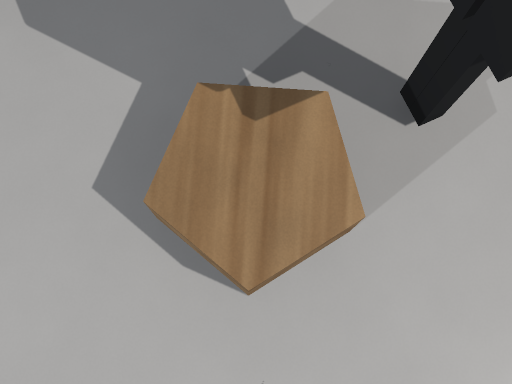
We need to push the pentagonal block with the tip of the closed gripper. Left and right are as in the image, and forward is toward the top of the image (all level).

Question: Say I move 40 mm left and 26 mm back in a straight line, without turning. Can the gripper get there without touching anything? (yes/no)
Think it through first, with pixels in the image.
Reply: Path of the gripper's tip: (420, 104) to (317, 168)
Height above the table: 4 mm to 4 mm
After 34 mm, a finger hits the pentagonal block at (331, 108).
Answer: no
